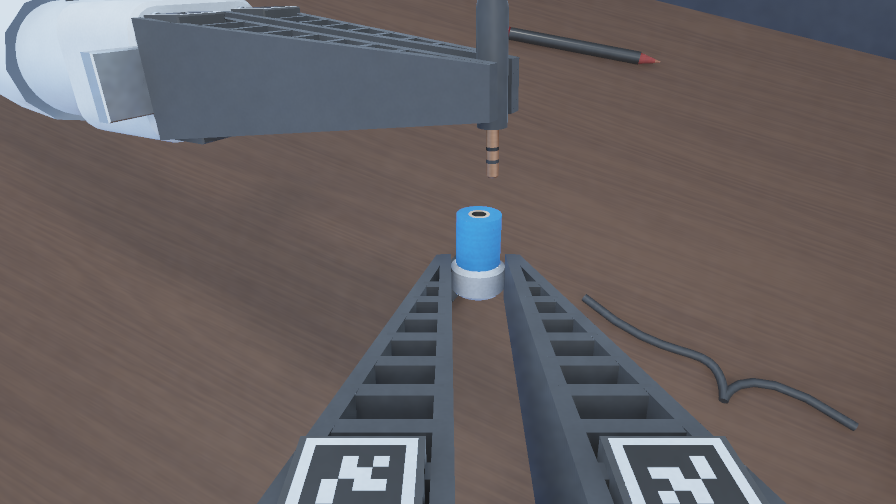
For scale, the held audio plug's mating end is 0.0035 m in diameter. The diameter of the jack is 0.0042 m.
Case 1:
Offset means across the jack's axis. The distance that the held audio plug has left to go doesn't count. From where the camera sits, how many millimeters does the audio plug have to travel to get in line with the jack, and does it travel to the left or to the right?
3.4 mm, to the left
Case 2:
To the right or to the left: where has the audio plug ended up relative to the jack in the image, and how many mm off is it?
To the right, 3.4 mm
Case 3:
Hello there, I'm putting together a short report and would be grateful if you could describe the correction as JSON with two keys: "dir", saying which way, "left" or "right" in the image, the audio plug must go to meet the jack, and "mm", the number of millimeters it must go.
{"dir": "left", "mm": 3.4}
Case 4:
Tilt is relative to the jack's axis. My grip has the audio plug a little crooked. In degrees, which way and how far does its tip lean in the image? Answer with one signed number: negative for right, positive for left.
-2°
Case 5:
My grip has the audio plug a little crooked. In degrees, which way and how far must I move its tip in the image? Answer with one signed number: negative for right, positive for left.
2°
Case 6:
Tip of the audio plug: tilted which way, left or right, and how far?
2° to the right
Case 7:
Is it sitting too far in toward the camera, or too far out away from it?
Too far out away from it
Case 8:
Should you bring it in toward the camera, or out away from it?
In toward the camera
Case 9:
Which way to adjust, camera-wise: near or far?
Near.
